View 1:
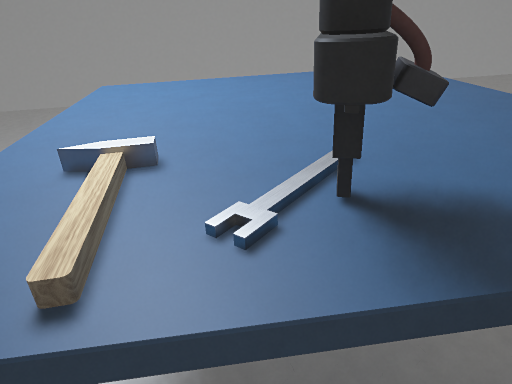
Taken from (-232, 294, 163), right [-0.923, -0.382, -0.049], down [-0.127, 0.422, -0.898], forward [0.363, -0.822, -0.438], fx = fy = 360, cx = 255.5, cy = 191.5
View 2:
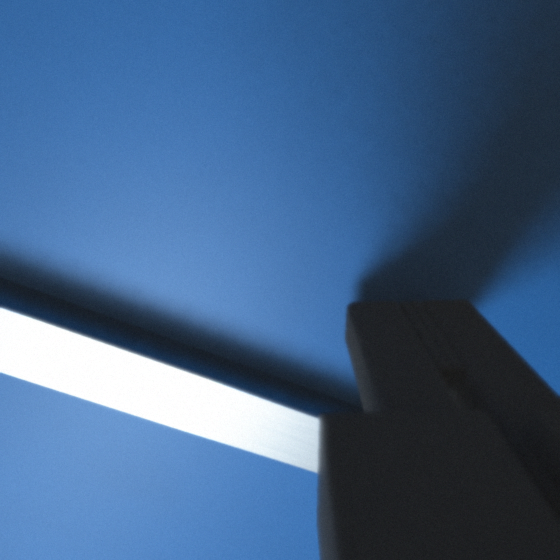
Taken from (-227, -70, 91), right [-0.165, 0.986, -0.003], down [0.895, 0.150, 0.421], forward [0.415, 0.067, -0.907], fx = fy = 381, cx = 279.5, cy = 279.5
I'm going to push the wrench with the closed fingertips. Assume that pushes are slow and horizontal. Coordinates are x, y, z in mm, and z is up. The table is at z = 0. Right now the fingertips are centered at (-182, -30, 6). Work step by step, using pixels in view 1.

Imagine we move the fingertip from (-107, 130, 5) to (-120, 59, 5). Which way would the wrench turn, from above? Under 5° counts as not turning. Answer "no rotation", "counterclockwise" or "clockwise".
Center of mass: (294, 187)
Path: (191, 274) to (249, 225)
The line of the push goes through the center of mass.
That leaves almost no lever to turn it.
Answer: no rotation
